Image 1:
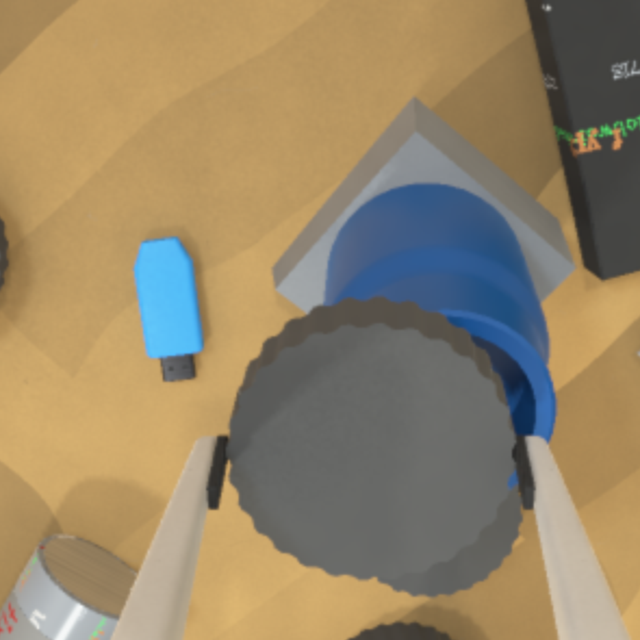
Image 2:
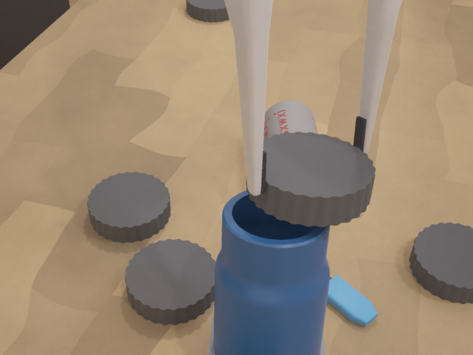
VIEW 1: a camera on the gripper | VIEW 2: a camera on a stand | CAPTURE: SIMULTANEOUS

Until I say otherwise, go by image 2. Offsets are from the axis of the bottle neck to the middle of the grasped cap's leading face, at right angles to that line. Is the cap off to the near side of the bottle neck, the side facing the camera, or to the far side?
far
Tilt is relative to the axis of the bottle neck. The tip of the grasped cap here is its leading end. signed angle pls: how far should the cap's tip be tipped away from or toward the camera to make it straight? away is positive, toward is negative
-2°
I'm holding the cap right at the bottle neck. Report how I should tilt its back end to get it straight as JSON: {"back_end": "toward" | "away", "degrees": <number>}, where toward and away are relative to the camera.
{"back_end": "away", "degrees": 2}
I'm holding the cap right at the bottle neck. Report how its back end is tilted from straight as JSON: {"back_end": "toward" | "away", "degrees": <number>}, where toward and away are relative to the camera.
{"back_end": "toward", "degrees": 2}
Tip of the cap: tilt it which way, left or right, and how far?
2° to the right
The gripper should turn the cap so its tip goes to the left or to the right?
So the tip goes to the right.
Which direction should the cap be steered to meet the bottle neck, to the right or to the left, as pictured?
It should be steered to the left.
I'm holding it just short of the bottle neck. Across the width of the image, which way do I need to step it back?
To the left.
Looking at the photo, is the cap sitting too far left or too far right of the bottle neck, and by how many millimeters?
Too far right, 10.5 mm
